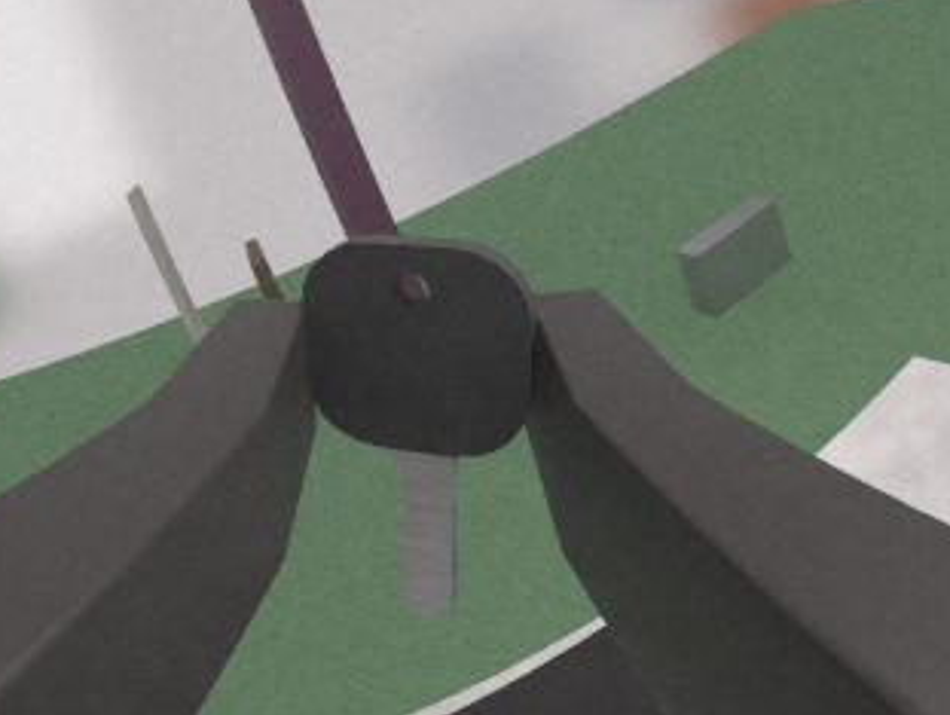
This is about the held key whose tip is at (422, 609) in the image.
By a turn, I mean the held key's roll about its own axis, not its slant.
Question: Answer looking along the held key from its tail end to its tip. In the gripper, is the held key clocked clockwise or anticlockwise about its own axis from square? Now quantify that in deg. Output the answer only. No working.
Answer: Clockwise, 18 degrees
